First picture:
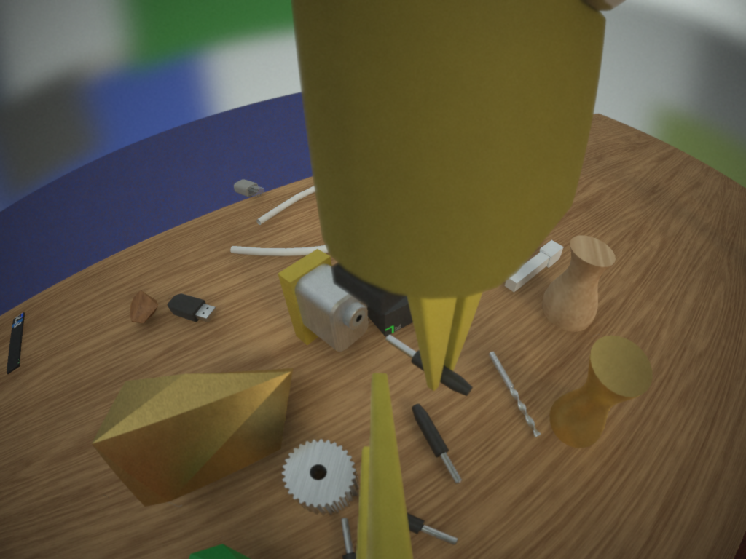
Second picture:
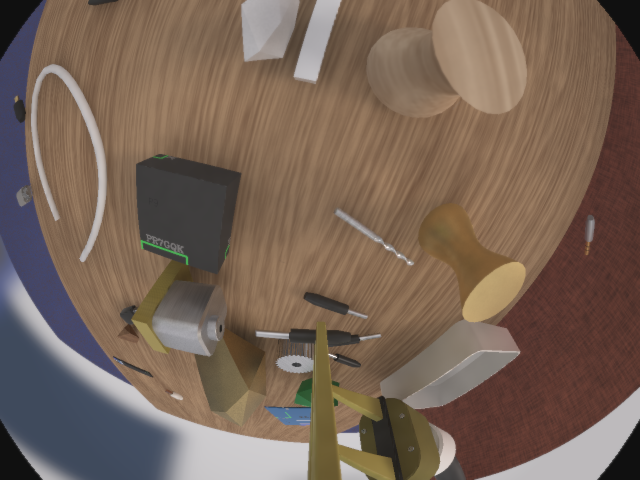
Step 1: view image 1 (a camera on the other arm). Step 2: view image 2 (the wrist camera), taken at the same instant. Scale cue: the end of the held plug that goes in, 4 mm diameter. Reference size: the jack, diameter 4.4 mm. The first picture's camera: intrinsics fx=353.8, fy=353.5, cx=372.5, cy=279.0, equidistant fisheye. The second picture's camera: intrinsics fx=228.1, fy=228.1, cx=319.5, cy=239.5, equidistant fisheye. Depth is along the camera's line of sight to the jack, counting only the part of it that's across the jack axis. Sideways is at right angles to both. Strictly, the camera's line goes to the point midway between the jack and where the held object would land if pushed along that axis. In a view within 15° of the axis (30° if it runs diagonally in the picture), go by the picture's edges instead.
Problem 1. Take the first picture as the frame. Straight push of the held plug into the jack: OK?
Yes. It's lined up and straight, so push it straight in.
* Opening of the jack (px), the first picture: (358, 318)
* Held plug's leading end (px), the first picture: (387, 337)
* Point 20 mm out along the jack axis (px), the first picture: (387, 337)
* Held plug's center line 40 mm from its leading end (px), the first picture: (453, 381)
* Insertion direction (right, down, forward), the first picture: [-0.73, -0.43, 0.53]
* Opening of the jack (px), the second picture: (220, 328)
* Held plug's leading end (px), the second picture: (255, 332)
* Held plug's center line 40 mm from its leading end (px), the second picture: (333, 336)
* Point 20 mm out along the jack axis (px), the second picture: (256, 332)
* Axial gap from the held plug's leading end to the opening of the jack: 19.7 mm
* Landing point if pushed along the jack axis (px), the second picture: (220, 328)
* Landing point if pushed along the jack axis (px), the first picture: (359, 318)
